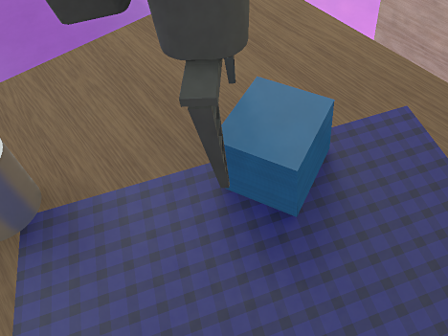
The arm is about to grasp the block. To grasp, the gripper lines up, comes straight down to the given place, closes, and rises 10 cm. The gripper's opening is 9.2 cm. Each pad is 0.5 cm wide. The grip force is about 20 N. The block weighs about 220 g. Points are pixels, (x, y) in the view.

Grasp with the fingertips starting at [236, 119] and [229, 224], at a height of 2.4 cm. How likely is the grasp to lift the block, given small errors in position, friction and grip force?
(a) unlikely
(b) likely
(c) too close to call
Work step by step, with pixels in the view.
Way in: clear.
The fingers overlap it by 3.4 cm from their tips.
They meet a corner or a slope.
That's too steep for friction to hold.
Answer: a
